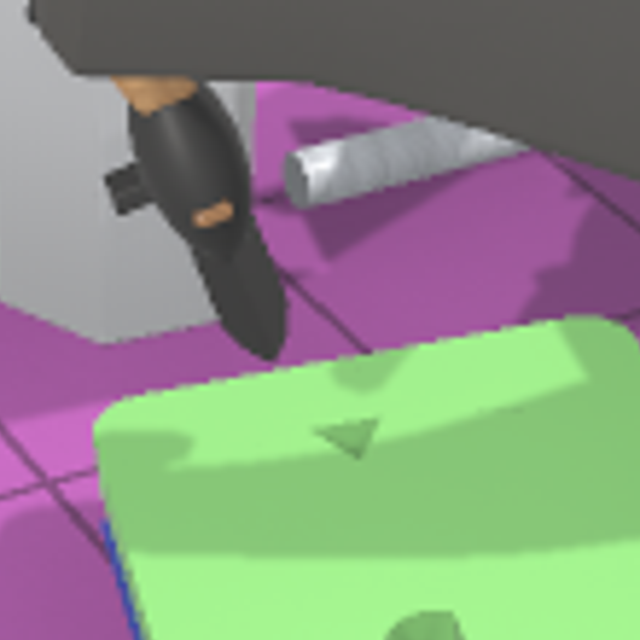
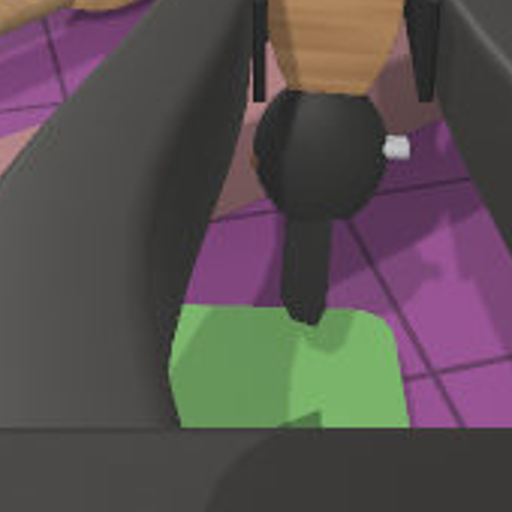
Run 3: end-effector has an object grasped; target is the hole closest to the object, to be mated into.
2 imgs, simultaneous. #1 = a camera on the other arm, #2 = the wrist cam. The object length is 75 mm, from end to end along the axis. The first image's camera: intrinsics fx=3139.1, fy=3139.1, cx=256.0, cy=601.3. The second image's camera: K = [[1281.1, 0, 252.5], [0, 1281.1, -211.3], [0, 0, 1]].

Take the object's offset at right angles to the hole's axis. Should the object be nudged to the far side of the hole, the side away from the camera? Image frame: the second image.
No
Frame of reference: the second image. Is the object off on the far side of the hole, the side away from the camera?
Yes
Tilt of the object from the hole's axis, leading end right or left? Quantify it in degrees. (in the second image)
1.2° left
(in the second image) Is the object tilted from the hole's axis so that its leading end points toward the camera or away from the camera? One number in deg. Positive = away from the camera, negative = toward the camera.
-14.3
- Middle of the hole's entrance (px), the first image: [350, 435]
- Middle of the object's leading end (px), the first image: [270, 353]
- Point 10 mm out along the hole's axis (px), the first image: [342, 329]
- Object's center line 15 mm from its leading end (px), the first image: [206, 194]
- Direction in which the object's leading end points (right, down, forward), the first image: [0.33, 0.75, 0.58]
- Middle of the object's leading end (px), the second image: [307, 320]
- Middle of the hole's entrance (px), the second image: [304, 429]
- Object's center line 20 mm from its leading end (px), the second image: [321, 135]
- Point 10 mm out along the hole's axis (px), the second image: [309, 348]
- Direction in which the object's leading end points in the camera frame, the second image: [-0.08, 1.00, 0.01]
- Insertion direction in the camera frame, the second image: [-0.04, 0.97, 0.25]
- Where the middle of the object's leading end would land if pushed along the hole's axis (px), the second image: [303, 391]
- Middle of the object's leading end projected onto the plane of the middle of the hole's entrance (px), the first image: [279, 447]
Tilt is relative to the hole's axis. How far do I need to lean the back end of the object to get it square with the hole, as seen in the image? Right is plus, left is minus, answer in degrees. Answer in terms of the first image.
14.3°
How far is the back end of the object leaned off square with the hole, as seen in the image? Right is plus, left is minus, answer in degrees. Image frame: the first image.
-14.3°
